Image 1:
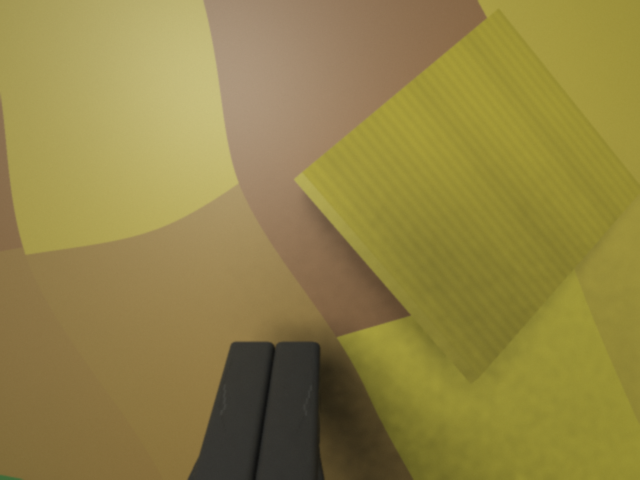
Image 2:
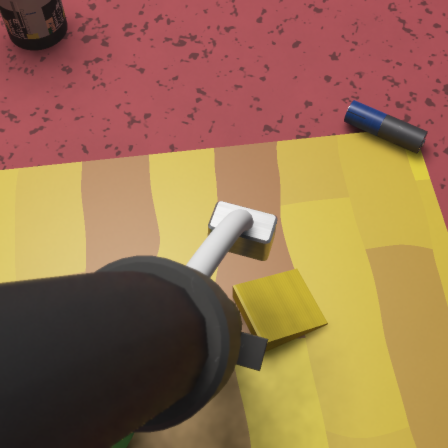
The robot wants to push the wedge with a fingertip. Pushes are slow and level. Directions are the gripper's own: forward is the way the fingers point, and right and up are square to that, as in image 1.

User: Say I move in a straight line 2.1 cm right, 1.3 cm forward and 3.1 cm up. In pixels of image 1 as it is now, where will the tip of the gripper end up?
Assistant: (383, 194)

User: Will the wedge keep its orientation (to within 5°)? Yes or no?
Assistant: No
